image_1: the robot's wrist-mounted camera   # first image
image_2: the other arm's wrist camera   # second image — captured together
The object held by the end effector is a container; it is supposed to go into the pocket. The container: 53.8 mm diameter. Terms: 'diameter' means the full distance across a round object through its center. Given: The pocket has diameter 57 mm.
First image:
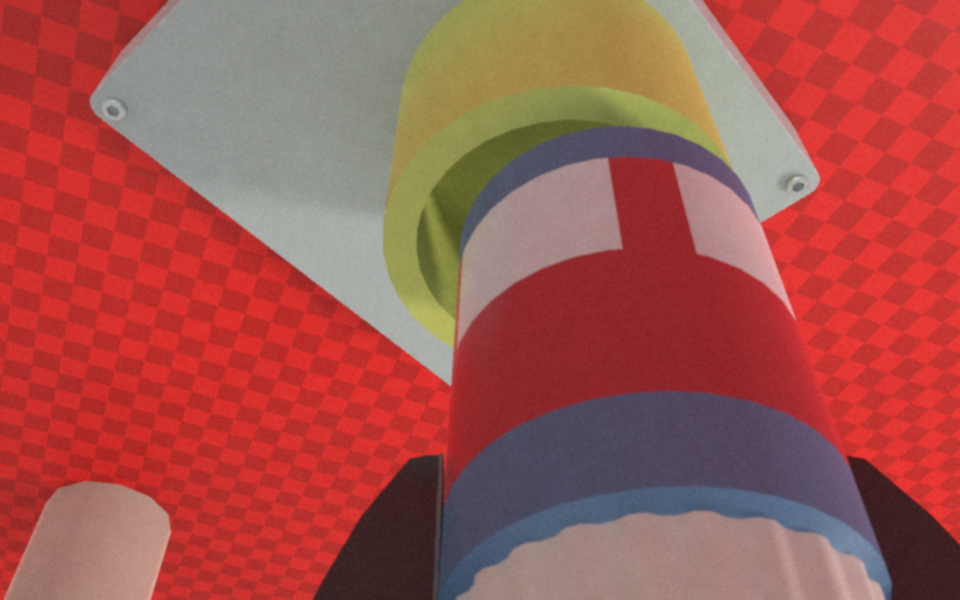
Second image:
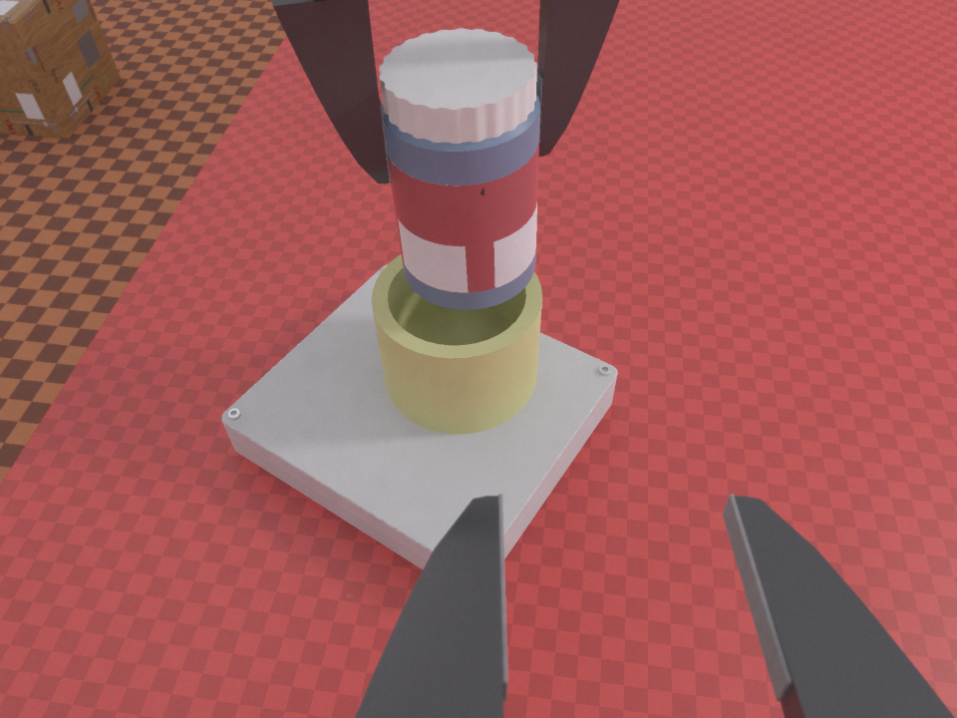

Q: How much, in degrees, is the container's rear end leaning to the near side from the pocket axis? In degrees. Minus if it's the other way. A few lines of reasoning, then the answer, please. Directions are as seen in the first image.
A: If it were straight, the container would be seen about 39° from end-on
It's seen about 39° from end-on
Its rear end leans 39 - 39 = 0°
Answer: 0
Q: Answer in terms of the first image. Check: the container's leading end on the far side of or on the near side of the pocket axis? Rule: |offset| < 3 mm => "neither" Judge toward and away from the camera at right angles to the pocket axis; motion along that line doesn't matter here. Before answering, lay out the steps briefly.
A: The first image: leading end at (606, 249), pocket at (561, 248)
The second image: leading end at (469, 266), pocket at (456, 294)
Let g be the gap along the axis, d the offset away from the first image's camera, and s the offset to the right in the first image
s ≈ 8.2 mm
In the first image it looks 1.1 mm out along the axis: 0.62 g + 0.78 d - 0.03 s = 1.1
In the second image it looks 11.0 mm out along the axis: 0.72 g - 0.64 d + 0.27 s = 11.0
Solving: g = 8.0 mm, d = -4.7 mm
Answer: near side
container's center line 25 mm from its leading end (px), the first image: (619, 344)
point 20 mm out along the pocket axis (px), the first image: (569, 317)
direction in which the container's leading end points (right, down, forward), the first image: [0.02, -0.66, 0.75]
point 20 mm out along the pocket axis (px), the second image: (455, 257)
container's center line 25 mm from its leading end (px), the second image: (466, 218)
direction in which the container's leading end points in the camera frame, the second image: [0.03, 0.65, 0.76]
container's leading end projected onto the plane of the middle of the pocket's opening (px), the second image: (469, 280)
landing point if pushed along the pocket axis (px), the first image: (601, 223)
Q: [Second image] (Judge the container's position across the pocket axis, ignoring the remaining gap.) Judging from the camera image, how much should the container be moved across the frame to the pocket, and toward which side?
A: 5.6 mm toward the left
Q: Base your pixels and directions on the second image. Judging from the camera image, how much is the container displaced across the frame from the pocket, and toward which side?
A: 5.6 mm toward the right
